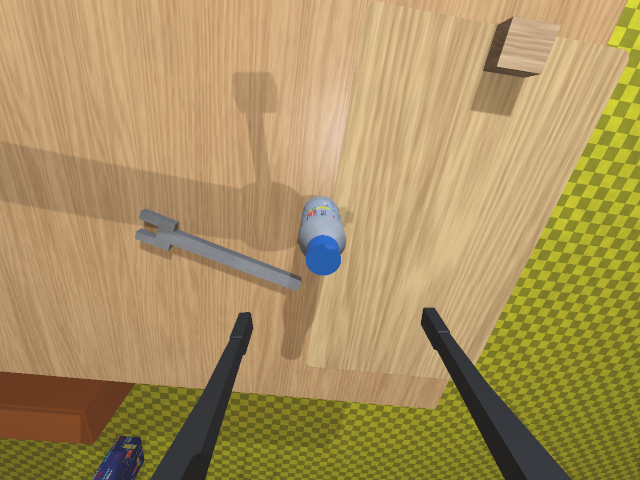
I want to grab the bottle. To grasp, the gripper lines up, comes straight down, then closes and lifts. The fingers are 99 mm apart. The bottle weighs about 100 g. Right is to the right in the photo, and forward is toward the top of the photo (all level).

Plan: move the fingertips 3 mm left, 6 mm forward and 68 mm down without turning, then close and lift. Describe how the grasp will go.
It's held firmly, and lifts cleanly.

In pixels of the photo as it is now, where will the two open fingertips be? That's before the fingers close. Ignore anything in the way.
(266, 258) and (389, 255)

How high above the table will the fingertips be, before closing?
111 mm

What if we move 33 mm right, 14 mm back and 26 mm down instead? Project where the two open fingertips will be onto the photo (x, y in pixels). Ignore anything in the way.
(309, 310) and (451, 306)

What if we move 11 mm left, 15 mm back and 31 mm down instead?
(247, 308) and (386, 305)
